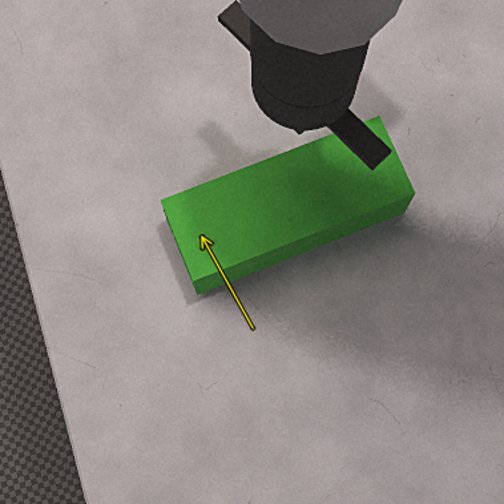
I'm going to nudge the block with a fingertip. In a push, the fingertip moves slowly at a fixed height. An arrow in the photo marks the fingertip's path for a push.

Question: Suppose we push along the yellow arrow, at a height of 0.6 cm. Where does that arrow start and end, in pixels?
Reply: From (253, 328) to (202, 236)

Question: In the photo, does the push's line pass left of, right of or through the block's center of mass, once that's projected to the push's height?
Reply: Left of it

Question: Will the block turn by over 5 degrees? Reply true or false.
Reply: true
